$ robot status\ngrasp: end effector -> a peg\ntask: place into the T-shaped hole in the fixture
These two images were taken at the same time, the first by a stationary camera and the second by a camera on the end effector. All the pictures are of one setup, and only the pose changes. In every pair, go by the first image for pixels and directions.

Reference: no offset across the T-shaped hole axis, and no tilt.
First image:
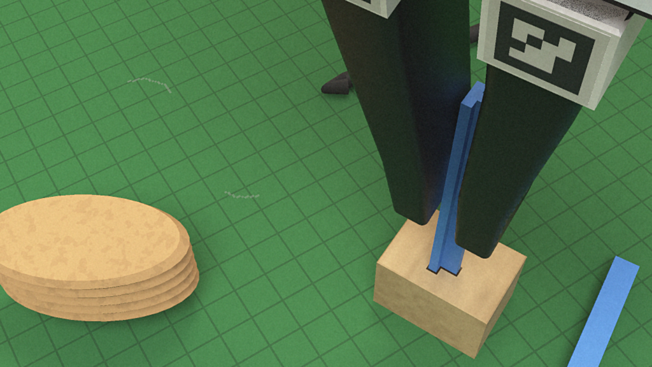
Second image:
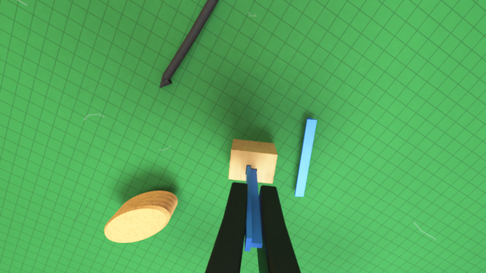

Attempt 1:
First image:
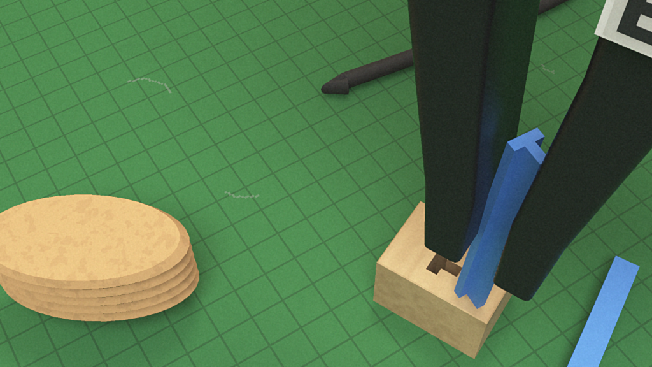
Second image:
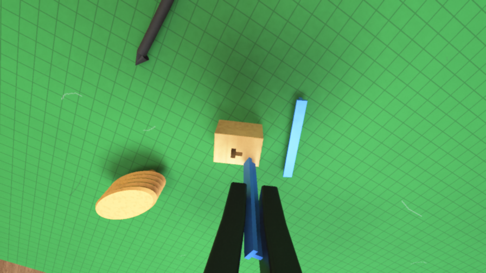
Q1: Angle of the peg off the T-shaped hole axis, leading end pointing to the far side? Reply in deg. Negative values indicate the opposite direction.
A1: 2
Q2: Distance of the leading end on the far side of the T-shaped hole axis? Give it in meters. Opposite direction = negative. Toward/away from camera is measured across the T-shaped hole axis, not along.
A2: -0.008
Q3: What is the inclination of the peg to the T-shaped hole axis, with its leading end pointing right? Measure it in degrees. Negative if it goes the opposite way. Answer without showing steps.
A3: -2
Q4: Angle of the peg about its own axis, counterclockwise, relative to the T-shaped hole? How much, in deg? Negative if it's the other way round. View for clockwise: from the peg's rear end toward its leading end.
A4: -27
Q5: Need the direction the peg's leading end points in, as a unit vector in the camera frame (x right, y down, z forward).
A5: [-0.02, 0.53, 0.84]

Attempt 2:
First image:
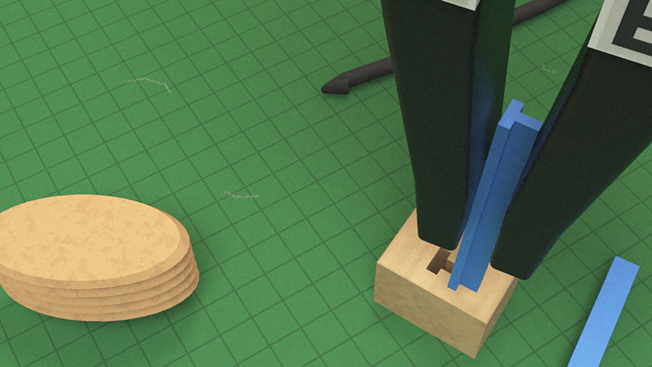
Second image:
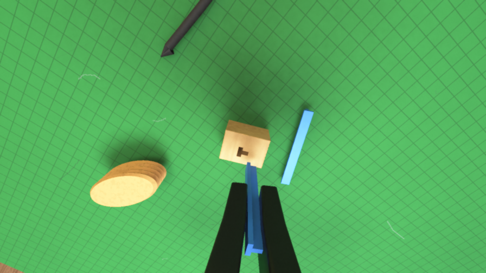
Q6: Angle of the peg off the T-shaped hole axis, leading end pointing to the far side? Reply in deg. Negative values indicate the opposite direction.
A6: 1
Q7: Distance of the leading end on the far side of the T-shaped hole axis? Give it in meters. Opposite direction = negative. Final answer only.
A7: -0.008
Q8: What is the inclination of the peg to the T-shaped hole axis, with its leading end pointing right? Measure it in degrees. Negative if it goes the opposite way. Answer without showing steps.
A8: -2
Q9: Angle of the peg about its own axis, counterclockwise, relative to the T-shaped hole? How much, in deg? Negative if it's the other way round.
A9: 3
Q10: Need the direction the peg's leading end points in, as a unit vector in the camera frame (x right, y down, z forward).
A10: [-0.01, 0.55, 0.83]

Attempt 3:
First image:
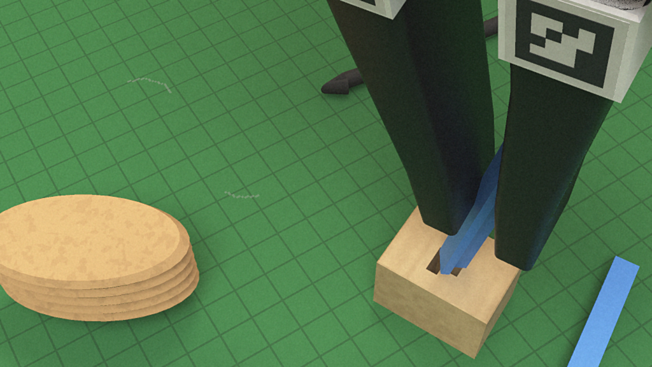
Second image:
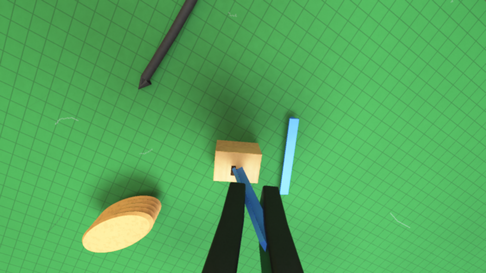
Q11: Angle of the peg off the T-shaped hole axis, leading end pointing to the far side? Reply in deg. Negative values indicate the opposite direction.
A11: 2
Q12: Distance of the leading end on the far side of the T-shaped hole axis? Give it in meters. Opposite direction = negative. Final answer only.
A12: 0.001
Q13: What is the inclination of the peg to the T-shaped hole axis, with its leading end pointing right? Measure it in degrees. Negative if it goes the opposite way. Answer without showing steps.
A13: -9
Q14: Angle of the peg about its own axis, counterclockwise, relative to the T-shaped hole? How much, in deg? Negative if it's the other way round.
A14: 32
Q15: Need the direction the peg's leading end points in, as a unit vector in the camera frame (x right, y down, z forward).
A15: [-0.13, 0.50, 0.85]

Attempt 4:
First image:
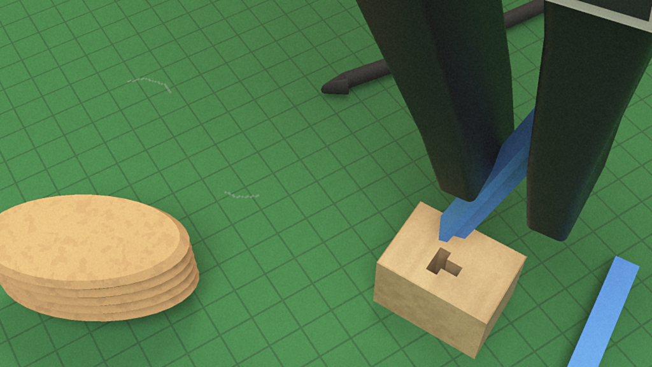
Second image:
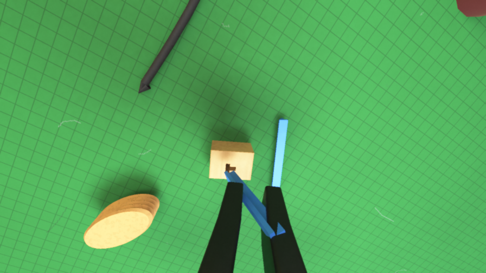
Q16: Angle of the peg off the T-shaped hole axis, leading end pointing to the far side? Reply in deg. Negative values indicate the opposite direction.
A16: 1
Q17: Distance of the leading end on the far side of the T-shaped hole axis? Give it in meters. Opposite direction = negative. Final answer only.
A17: 0.002
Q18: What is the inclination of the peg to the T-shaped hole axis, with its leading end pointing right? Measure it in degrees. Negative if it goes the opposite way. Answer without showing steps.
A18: -17
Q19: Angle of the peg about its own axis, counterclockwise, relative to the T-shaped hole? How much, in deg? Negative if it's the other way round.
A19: 25
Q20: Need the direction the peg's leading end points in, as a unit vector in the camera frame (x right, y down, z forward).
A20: [-0.27, 0.48, 0.84]
